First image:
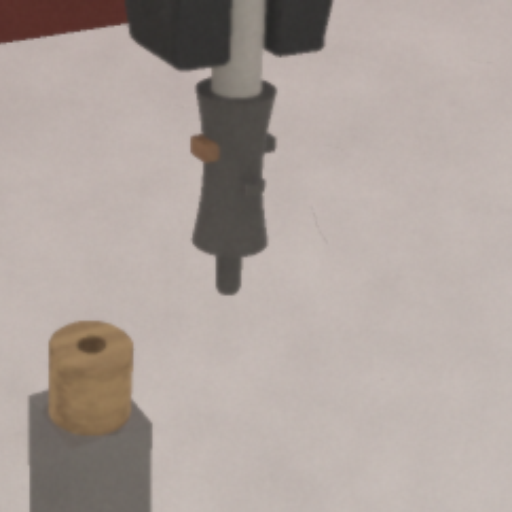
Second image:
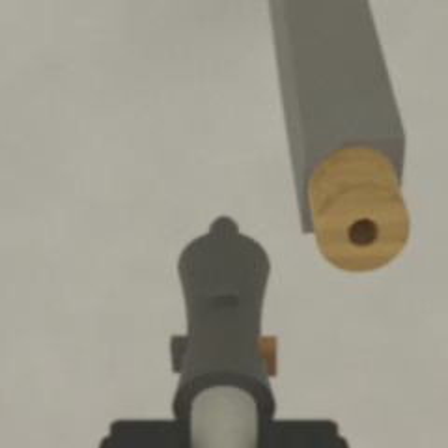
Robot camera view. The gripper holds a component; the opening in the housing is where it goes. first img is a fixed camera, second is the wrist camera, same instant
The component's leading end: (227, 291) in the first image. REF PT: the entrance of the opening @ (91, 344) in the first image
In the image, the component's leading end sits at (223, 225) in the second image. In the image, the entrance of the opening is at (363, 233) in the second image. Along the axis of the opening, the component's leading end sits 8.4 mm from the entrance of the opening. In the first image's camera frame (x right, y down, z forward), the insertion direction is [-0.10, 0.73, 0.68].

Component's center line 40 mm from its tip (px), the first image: (239, 12)
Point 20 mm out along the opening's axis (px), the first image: (94, 226)
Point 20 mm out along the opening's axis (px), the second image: (384, 321)
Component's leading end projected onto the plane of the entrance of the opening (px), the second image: (222, 191)
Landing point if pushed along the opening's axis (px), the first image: (223, 338)
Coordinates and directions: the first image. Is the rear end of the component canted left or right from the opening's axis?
Left
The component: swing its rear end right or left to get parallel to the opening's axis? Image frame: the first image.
Right
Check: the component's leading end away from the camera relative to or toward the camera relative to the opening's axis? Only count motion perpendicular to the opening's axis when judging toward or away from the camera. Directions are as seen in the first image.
Away
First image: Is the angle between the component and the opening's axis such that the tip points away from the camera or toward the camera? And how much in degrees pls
Toward, 8 degrees
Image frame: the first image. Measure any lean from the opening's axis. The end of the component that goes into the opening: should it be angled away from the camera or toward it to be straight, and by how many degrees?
Away from the camera, 8°
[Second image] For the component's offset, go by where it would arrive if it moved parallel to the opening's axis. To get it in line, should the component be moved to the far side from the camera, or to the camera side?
To the far side from the camera, 9.6 mm.
